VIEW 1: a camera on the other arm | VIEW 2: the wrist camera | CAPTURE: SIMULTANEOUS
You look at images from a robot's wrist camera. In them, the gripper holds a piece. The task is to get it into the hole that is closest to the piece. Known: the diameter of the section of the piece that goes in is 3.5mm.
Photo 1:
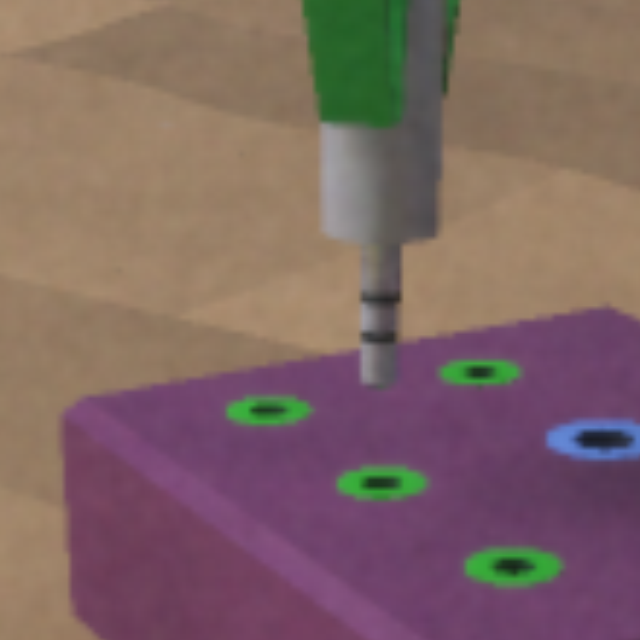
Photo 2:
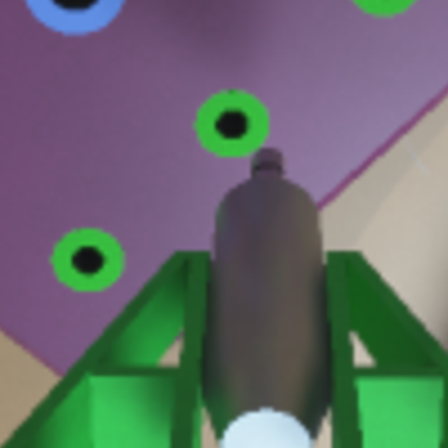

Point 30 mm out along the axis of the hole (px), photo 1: (377, 163)
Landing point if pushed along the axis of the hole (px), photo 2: (263, 116)
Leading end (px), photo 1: (378, 384)
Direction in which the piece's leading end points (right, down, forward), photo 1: [-0.01, 0.94, 0.35]
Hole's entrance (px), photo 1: (382, 483)
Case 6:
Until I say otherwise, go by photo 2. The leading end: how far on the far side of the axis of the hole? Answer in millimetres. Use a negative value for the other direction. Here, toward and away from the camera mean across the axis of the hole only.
-1
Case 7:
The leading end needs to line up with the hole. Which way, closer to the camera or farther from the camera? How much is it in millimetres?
1 mm farther
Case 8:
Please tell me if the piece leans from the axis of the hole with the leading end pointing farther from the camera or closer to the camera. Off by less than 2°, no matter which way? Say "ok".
ok
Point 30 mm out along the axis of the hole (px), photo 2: (242, 264)
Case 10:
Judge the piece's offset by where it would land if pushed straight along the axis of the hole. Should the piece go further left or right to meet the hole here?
left
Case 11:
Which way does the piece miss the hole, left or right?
right
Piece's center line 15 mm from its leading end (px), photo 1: (381, 220)
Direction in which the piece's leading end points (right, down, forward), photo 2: [0.00, -0.31, 0.95]
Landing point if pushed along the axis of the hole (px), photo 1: (380, 496)
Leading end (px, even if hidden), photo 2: (268, 159)
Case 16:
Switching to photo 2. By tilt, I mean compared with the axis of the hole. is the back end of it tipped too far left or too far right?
left
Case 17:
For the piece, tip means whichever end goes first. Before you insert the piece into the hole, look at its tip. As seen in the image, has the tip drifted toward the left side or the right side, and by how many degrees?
The right side, 3 degrees
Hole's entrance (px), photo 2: (232, 124)
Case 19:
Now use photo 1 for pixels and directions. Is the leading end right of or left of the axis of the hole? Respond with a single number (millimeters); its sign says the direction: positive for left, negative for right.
0
